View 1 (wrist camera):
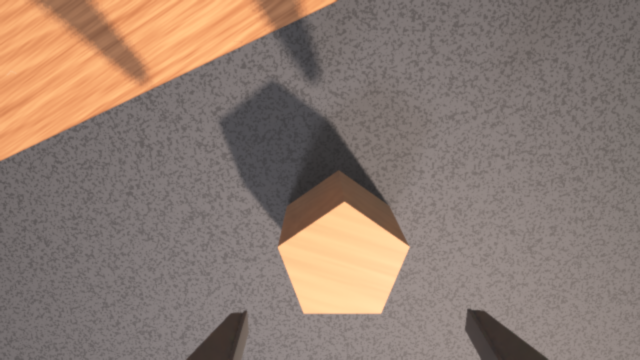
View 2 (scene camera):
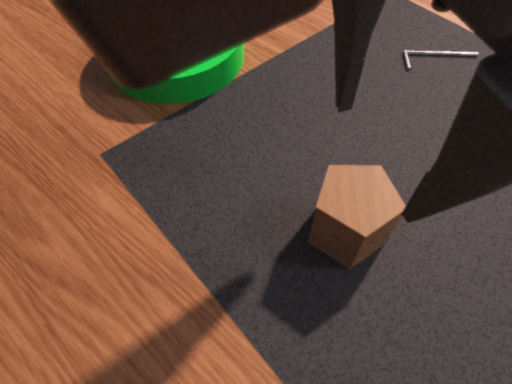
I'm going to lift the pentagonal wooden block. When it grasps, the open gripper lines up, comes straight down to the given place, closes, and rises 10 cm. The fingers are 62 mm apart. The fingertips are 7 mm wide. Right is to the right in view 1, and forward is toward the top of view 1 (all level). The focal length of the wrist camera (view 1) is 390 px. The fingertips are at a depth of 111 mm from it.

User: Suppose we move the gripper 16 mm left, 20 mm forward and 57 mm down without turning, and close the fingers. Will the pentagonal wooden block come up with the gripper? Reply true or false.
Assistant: false

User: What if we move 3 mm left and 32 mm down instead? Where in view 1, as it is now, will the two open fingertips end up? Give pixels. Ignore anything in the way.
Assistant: [254, 264] and [424, 262]

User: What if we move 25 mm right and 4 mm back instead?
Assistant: [335, 332] and [551, 330]

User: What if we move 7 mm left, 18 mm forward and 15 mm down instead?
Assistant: [231, 242] and [433, 240]

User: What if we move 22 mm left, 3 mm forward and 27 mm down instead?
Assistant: [199, 264] and [376, 262]

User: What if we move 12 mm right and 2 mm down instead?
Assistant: [290, 317] and [504, 315]
